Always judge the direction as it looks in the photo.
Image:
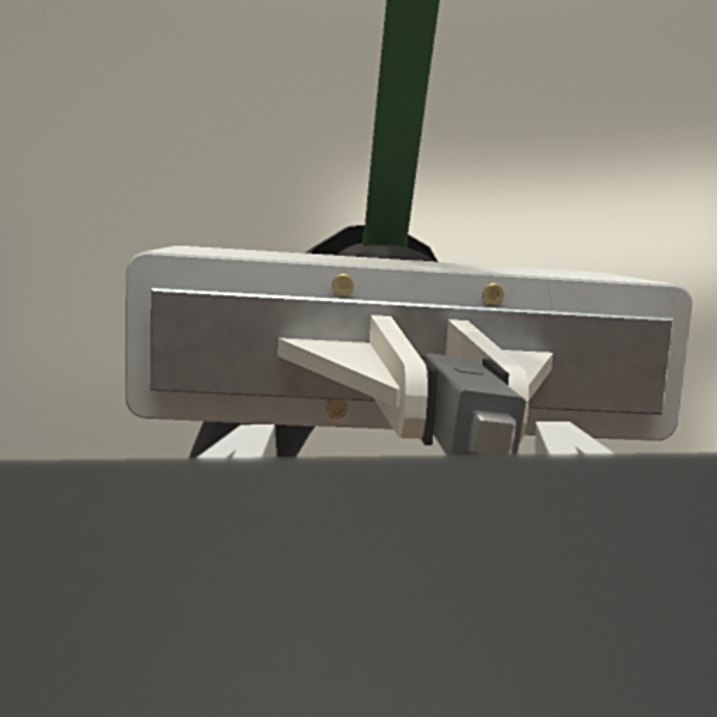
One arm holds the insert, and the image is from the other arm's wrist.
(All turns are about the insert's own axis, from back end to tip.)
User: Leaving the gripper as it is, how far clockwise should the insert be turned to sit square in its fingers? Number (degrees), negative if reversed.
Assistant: -4
